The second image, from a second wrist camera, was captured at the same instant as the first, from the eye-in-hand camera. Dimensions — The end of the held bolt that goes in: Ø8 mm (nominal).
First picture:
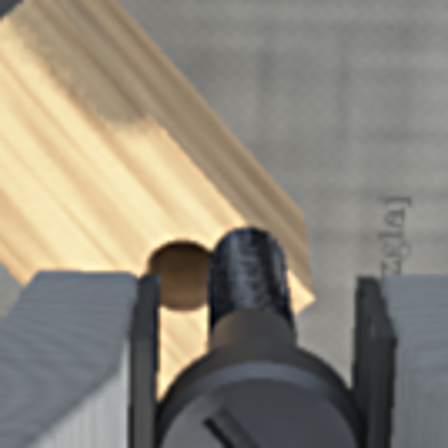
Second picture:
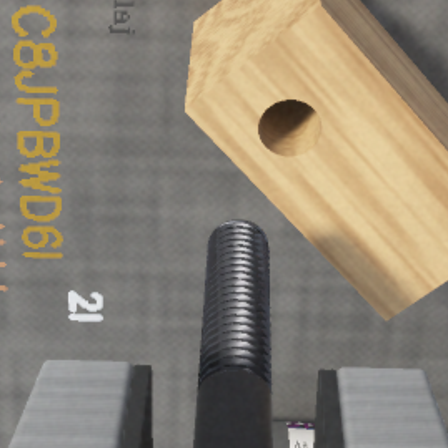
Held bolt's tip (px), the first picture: (247, 261)
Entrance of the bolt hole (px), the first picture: (182, 276)
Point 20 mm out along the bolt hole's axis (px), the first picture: (173, 339)
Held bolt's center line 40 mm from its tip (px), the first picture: (255, 410)
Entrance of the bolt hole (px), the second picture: (290, 128)
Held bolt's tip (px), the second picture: (238, 243)
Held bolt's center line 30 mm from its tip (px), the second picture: (233, 423)
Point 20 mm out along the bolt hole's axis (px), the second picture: (298, 203)
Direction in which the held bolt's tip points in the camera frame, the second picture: [0.01, -0.37, 0.93]
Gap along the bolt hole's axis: 17 mm
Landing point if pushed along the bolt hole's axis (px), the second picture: (238, 175)
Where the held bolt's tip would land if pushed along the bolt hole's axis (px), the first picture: (247, 213)

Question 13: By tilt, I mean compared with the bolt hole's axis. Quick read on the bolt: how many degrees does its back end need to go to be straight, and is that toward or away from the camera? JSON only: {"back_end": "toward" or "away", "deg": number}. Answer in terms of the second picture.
{"back_end": "toward", "deg": 2}

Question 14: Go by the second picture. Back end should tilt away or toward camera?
toward

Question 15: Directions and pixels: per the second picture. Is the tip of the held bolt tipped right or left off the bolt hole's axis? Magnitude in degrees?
Right, 1 degree

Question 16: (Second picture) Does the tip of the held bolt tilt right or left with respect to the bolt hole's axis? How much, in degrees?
Right, 1 degree

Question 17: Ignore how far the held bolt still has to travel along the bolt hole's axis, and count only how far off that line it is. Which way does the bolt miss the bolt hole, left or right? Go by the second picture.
left

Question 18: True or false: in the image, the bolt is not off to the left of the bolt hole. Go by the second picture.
False

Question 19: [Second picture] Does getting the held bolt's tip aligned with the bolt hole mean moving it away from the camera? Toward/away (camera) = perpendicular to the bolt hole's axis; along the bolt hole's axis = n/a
No

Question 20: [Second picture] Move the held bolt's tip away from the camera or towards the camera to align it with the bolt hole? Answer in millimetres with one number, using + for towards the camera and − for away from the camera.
+7
